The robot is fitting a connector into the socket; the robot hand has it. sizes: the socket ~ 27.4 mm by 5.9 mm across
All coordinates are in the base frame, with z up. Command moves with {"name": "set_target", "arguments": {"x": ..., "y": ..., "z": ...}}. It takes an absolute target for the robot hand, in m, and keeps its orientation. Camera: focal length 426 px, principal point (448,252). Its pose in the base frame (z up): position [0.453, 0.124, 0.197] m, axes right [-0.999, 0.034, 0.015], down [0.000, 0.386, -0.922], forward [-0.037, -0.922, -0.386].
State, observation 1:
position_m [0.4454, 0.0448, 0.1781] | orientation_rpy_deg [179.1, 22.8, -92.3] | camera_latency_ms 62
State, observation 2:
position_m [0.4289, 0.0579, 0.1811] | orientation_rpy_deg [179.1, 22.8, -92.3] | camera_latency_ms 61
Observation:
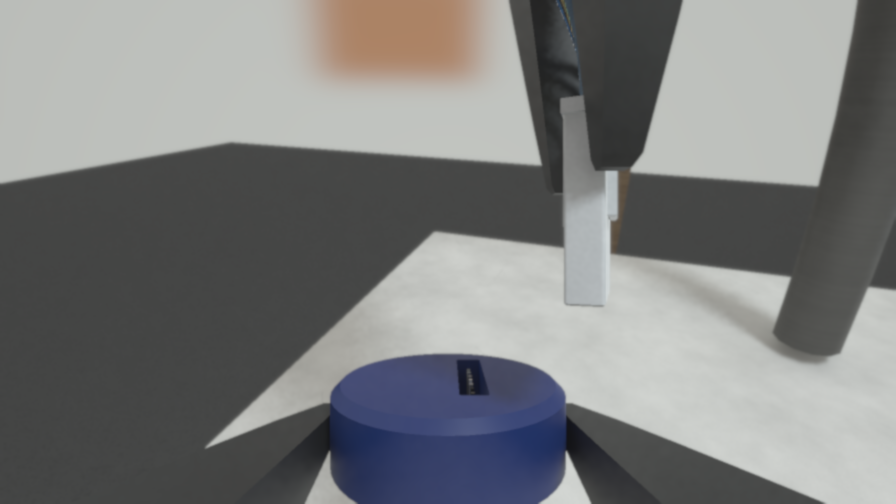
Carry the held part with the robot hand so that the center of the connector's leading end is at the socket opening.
{"name": "set_target", "arguments": {"x": 0.4466, "y": 0.0430, "z": 0.1534}}
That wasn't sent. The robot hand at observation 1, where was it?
[0.4454, 0.0448, 0.1781]
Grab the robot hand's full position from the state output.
[0.4289, 0.0579, 0.1811]
